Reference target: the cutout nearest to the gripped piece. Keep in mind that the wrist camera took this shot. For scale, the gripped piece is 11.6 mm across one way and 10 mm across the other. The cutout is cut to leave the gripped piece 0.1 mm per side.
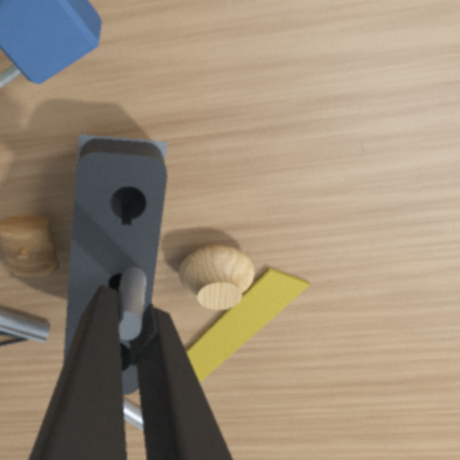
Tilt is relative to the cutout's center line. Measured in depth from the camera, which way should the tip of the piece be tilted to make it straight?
Toward the camera
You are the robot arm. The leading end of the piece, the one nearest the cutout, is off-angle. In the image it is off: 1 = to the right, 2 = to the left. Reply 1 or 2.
1
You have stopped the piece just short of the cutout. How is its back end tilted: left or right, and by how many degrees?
Left, 5.2°
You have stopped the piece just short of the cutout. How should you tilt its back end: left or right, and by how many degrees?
Right, 5.2°
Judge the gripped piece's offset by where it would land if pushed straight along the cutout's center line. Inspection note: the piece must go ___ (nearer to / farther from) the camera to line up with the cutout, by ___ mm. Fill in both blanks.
Farther from, 3 mm
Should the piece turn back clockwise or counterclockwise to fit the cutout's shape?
counterclockwise
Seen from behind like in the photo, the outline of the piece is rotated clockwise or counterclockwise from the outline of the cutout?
clockwise
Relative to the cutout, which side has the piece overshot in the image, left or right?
Right
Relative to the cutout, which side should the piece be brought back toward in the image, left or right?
Left
